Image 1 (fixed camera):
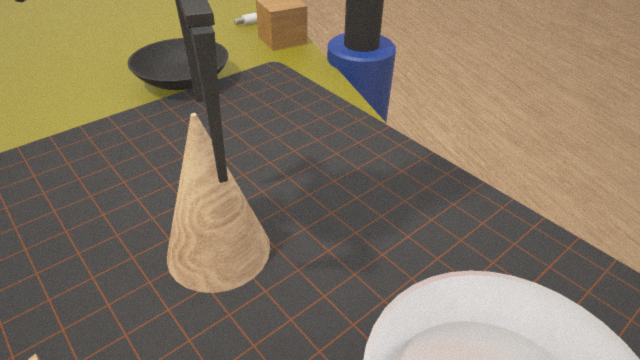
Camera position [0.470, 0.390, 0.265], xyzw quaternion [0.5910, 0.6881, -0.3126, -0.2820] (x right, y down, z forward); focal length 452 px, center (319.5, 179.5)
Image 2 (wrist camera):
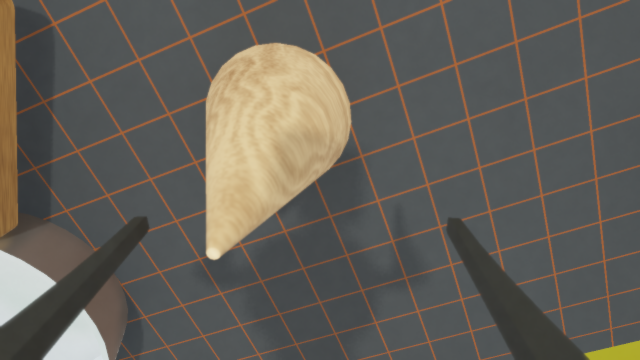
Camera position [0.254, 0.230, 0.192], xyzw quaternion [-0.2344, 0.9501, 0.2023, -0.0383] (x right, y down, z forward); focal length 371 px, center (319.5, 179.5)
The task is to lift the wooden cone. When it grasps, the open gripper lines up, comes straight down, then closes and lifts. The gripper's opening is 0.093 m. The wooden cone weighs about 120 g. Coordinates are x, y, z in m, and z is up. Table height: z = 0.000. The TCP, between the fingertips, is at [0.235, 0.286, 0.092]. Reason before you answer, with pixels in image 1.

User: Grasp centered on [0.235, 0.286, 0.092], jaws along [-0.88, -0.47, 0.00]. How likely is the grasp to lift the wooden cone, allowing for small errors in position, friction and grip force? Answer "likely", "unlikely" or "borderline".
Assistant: Open fingertips: [199, 102] and [222, 179]
Their height above the table: 0.092 m
Way in: clear.
The fingers overlap it by 0.014 m from their tips.
They only catch its edge, so the first finger pushes it aside.
Answer: unlikely
